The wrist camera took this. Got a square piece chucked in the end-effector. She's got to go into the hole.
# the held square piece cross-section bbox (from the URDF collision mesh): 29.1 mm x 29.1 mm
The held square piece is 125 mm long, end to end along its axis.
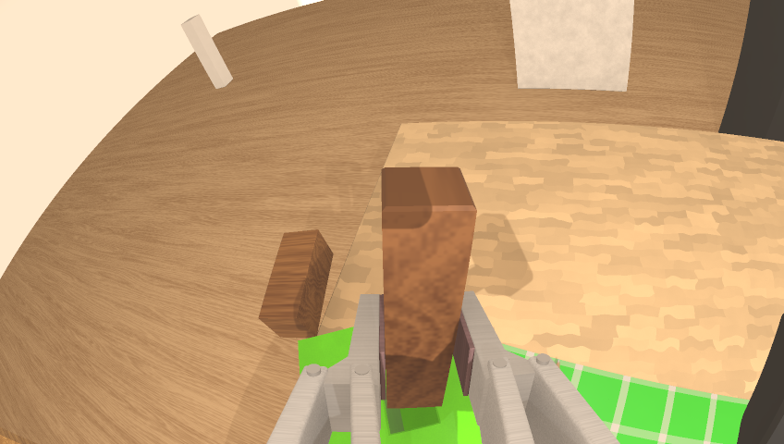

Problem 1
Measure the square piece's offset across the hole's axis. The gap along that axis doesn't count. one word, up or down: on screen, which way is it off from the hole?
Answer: up
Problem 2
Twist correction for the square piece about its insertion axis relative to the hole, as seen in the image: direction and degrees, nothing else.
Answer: counterclockwise 7°
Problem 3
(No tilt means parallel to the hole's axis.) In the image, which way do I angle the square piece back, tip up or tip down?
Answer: Tip up
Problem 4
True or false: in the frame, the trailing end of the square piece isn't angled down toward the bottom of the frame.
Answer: True
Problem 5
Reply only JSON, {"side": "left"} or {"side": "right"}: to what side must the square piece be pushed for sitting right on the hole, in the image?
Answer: {"side": "left"}
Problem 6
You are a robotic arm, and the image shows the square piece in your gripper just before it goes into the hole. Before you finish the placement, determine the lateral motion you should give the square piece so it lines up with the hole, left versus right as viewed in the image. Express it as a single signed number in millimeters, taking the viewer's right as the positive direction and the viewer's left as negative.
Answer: -6.9 mm
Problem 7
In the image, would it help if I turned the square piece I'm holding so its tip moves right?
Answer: Yes
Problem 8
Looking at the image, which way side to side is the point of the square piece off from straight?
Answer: Left
